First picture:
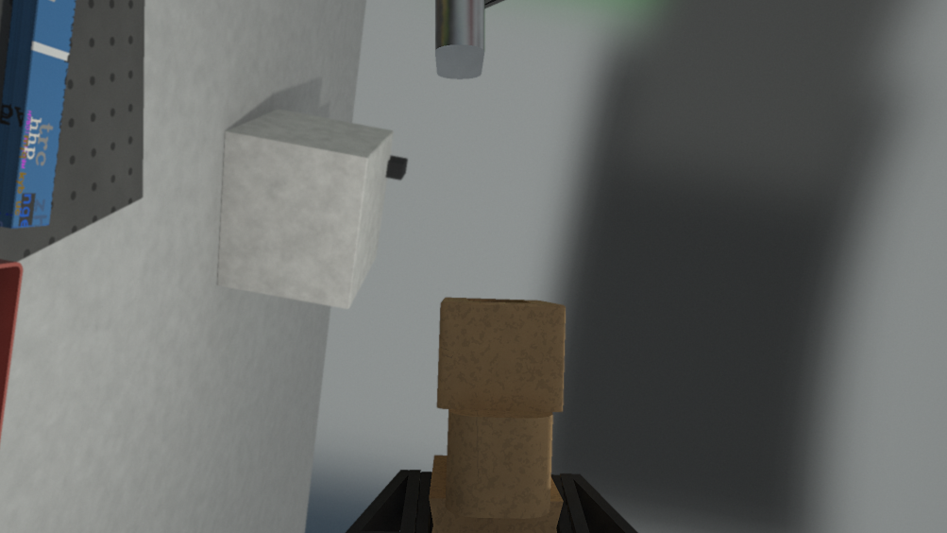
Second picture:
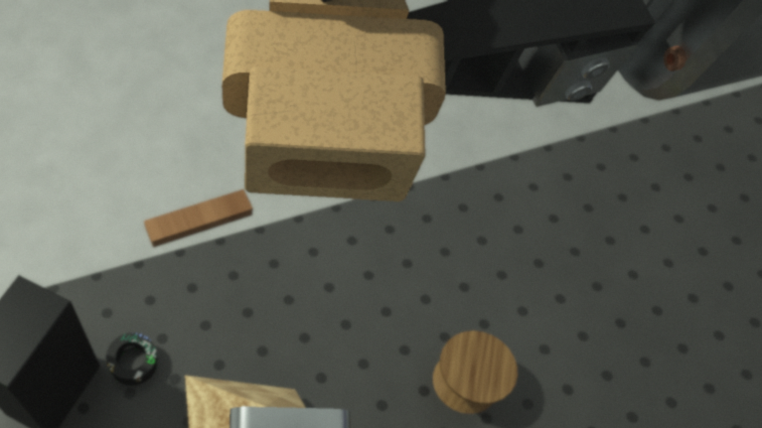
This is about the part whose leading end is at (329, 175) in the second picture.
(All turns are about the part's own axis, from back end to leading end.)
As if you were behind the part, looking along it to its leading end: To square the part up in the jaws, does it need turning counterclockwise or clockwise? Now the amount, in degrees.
0.0°
